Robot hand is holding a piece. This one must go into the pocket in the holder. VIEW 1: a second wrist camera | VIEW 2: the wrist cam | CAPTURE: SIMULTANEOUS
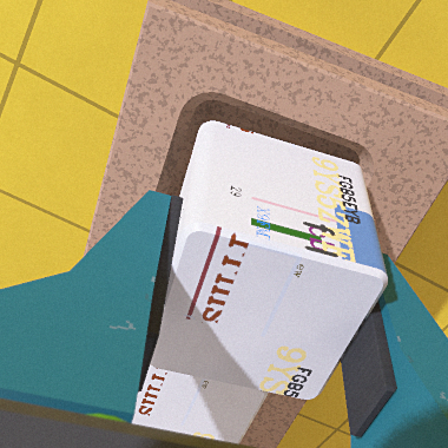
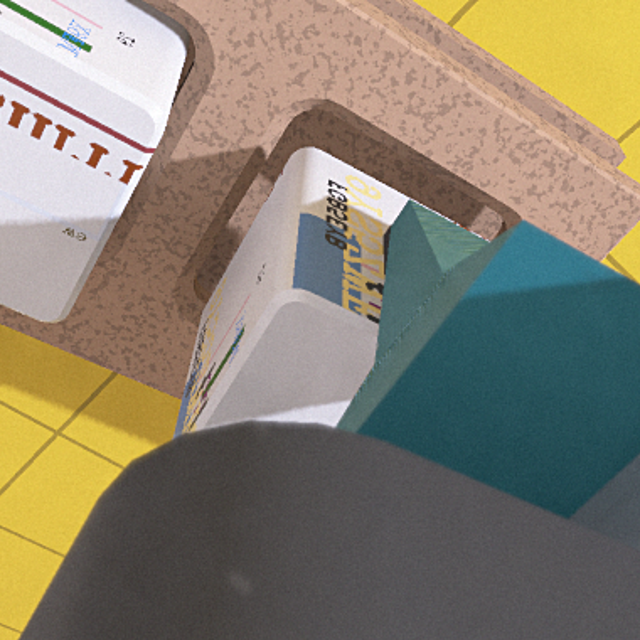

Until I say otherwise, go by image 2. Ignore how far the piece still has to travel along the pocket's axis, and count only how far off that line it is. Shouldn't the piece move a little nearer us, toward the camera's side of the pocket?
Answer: Yes

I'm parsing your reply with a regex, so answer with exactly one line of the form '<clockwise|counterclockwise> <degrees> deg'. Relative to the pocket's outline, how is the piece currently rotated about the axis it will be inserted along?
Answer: counterclockwise 3 deg

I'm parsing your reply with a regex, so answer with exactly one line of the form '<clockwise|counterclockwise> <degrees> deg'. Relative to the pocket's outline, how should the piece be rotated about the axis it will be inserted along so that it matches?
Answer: clockwise 3 deg

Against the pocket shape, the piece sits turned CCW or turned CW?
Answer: CCW

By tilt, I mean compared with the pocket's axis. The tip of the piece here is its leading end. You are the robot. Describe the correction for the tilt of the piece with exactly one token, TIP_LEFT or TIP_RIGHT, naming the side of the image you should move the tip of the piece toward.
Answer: TIP_LEFT

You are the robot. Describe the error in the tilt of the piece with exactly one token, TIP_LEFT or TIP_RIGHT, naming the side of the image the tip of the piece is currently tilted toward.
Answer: TIP_RIGHT

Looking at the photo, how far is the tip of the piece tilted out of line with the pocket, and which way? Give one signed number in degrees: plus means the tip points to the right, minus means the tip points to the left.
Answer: 2°
